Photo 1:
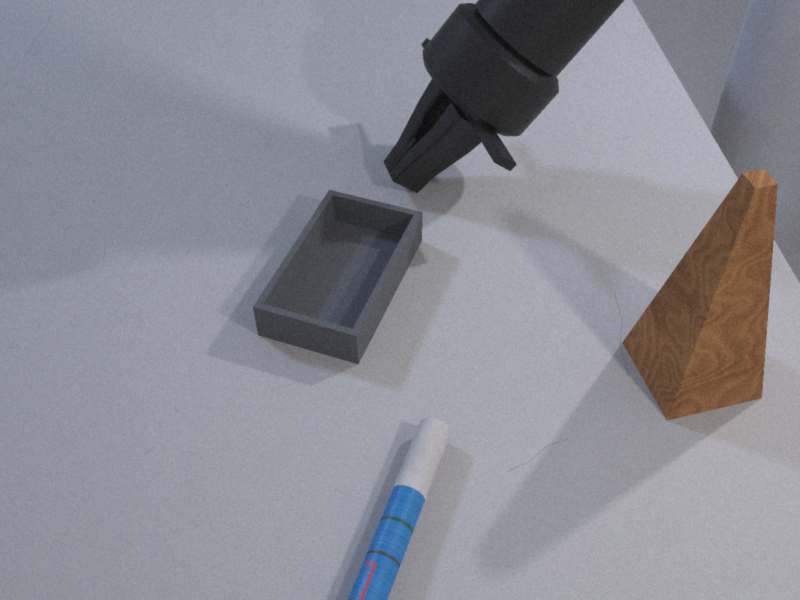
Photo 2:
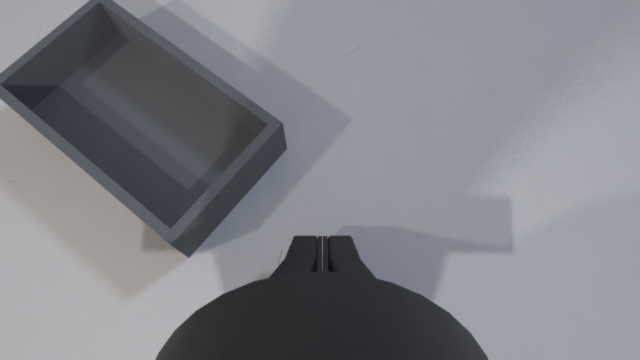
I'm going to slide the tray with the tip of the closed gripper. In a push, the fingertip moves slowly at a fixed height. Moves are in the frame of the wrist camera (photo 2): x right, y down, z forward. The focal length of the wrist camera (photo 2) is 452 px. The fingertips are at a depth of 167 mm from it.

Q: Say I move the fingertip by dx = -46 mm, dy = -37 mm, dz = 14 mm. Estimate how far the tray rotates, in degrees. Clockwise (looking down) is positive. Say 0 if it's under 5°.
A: 0

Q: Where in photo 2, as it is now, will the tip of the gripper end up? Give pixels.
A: (208, 163)
